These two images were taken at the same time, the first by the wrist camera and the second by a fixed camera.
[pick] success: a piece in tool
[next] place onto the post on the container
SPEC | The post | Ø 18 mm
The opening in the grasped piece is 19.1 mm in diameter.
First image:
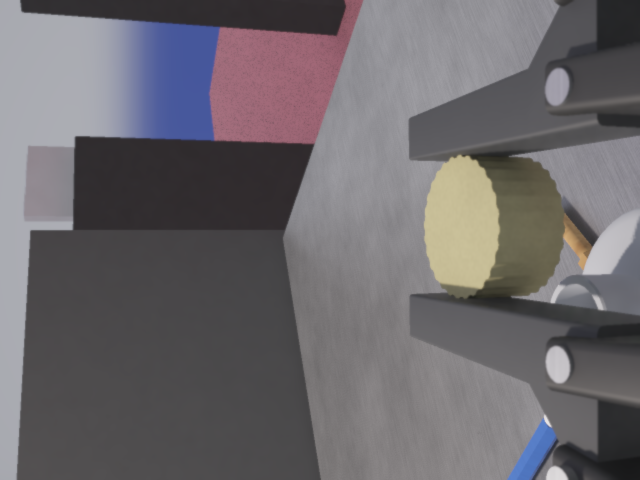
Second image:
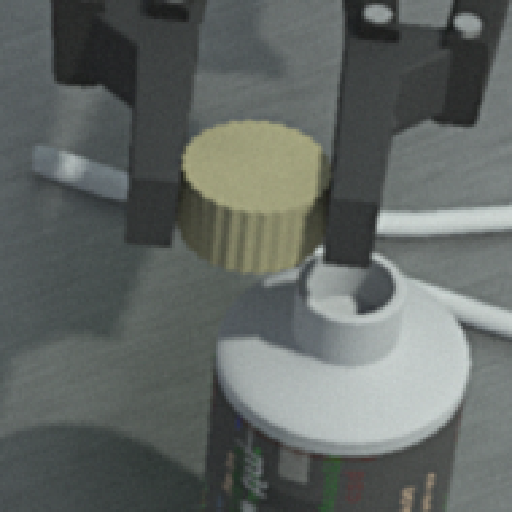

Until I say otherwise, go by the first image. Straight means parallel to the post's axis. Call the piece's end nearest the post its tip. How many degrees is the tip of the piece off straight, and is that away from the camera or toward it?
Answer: 5°, away from the camera
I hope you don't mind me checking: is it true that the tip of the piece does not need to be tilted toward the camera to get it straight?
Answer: No
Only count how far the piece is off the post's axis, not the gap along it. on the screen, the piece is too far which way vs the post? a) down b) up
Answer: b
